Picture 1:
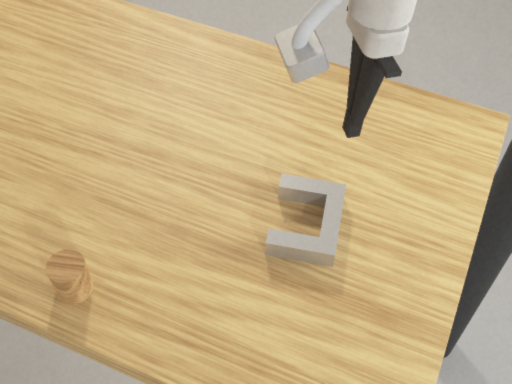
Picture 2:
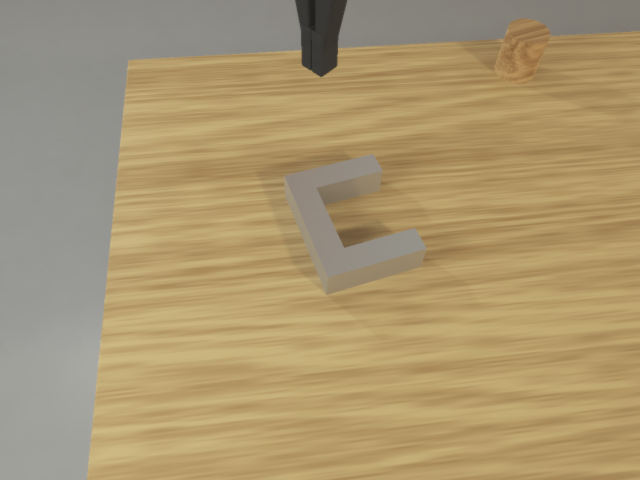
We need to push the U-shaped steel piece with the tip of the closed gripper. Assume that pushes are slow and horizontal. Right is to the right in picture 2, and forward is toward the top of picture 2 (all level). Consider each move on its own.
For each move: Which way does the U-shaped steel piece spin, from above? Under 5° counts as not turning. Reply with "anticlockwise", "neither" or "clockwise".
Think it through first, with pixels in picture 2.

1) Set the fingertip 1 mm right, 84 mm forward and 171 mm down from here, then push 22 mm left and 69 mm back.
Center of mass: [341, 222]
Path: [315, 162] to [289, 220]
Looking along the push, its line passes 43 mm right of the center of mass.
Pushing on the right turns it counterclockwise.
Answer: anticlockwise

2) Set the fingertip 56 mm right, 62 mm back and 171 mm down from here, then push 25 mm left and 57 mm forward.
Center of mass: [341, 222]
Path: [384, 299] to [350, 239]
Looking along the push, its line passes 1 mm right of the center of mass.
That leaves almost no lever to turn it.
Answer: neither
